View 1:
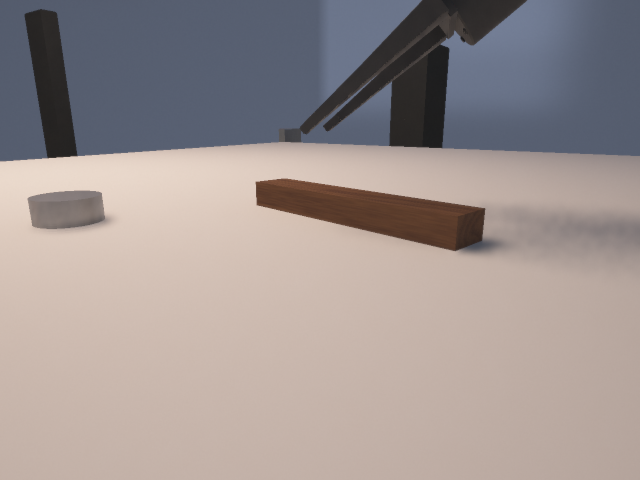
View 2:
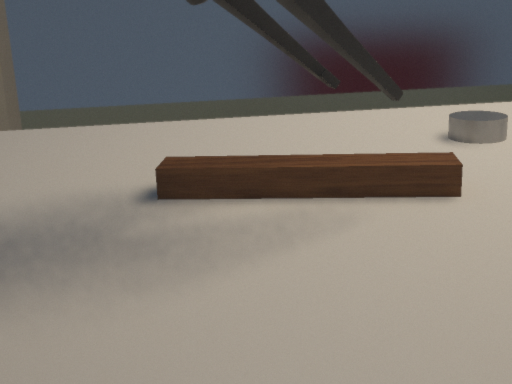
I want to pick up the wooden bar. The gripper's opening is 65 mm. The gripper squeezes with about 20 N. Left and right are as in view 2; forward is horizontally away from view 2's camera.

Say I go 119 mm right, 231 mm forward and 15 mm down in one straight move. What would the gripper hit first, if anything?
Nothing
